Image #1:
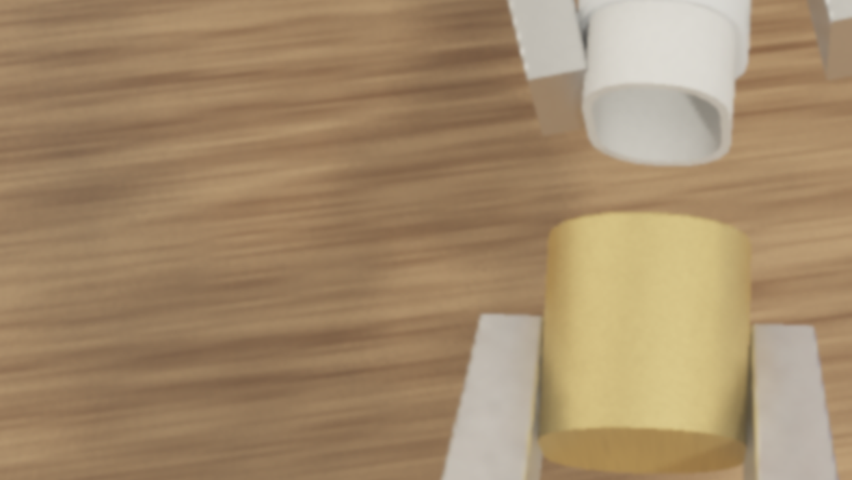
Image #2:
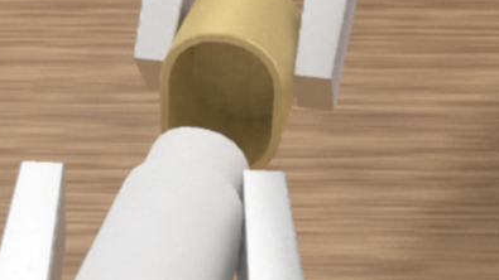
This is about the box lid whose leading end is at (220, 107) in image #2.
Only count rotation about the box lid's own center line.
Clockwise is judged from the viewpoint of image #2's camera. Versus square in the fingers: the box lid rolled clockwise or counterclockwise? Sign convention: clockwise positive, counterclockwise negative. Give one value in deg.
2
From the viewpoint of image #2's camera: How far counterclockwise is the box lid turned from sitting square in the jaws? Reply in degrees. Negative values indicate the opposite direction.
-2
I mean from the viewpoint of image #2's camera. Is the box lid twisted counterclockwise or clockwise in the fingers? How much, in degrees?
Clockwise, 2°
